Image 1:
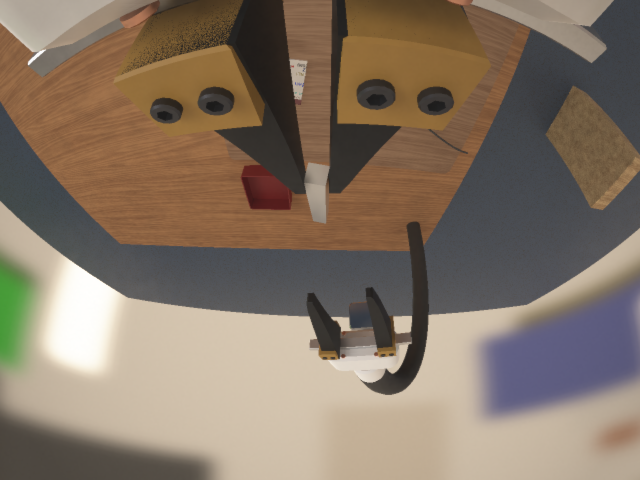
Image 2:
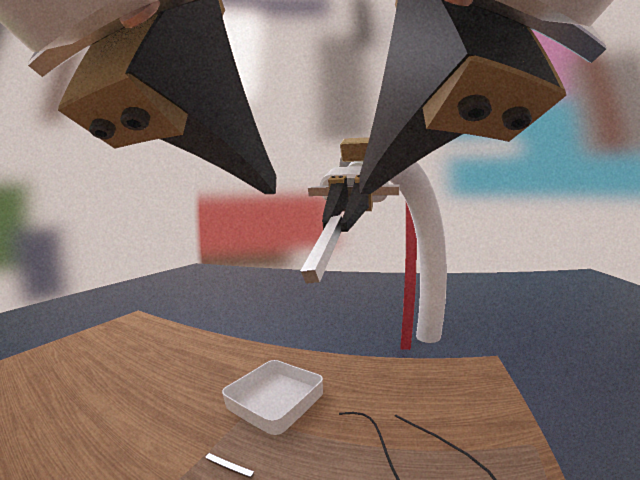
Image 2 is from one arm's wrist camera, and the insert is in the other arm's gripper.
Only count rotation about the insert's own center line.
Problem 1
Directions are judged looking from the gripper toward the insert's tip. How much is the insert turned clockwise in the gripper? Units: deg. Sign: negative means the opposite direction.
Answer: 11.4

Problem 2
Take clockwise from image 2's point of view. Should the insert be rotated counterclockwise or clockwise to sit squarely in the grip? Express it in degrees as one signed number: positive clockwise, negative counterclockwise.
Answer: 11.4

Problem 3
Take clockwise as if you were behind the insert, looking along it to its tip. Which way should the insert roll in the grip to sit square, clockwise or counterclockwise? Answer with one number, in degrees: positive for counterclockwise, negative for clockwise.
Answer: 11.4

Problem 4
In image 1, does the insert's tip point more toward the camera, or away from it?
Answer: Away
